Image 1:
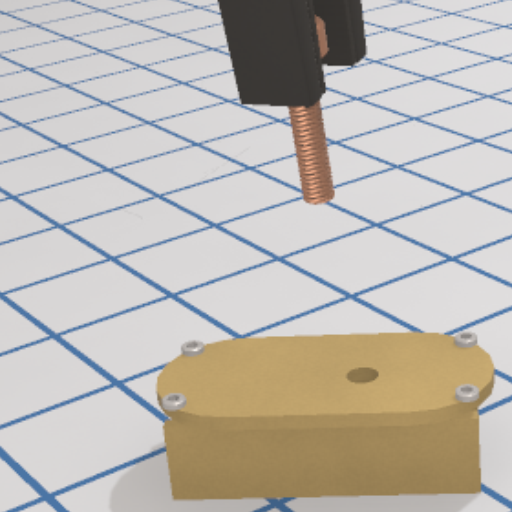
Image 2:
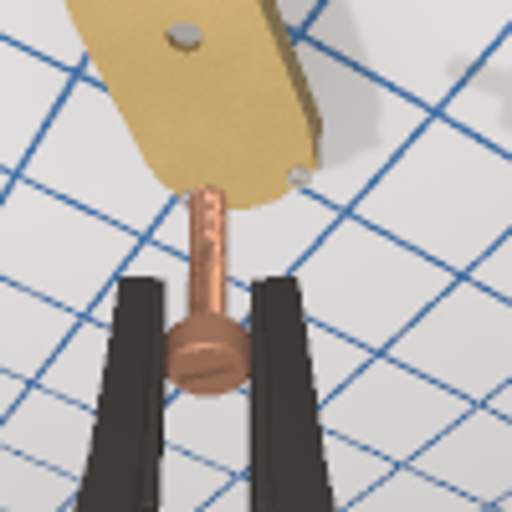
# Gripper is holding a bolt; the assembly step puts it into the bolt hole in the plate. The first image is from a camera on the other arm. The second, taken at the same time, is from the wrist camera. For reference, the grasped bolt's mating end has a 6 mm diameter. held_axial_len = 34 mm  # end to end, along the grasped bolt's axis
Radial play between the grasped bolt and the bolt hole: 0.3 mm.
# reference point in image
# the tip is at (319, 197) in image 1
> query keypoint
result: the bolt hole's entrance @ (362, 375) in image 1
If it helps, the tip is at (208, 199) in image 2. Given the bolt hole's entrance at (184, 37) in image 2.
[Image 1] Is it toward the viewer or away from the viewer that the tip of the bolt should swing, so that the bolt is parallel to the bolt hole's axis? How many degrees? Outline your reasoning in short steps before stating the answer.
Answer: If it were straight, the bolt would be seen about 69° from end-on
It's seen about 64° from end-on
Its back end leans 69 - 64 = 5° toward the viewer, so its tip points away from the viewer
Answer: Toward, 5°
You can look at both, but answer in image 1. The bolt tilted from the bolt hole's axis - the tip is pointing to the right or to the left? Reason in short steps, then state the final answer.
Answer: Tip at (319, 197)
10 mm back along its center line: (311, 148)
If it were straight, that would be at (315, 146)
The difference has a component of 3.9 px to the left
At about 5.52 px/mm, that's 3.9 / 5.52 = 0.7 mm
Its back end leans asin(0.7 / 10) = 4° that way, so its tip points to the right
Answer: Right
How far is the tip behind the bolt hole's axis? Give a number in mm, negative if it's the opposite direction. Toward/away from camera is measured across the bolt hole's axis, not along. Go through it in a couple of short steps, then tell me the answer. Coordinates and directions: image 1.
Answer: Image 1: tip at (319, 197), bolt hole at (362, 375)
Image 2: tip at (208, 199), bolt hole at (184, 37)
Let g be the gap along the axis, d the offset away from image 1's camera, and s the offset to the right in image 1
s ≈ -5.6 mm
In image 1 it looks 33.1 mm out along the axis: 0.88 g + 0.47 d + 0.01 s = 33.1
In image 2 it looks 8.6 mm across the axis (right is positive): -0.79 d - 0.61 s = 8.6
Solving: g = 41.2 mm, d = -6.6 mm
Answer: -6.6
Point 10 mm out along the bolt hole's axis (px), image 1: (359, 330)
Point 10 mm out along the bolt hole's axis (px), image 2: (178, 68)
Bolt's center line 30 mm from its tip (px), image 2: (207, 351)
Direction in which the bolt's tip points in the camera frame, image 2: [0.13, -0.71, 0.69]
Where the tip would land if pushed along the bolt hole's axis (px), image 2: (231, 49)
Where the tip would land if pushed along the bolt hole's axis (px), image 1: (335, 393)
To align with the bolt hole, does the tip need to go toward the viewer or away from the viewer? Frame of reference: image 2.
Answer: Toward
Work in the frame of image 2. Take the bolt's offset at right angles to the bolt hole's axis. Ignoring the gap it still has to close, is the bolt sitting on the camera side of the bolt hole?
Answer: No
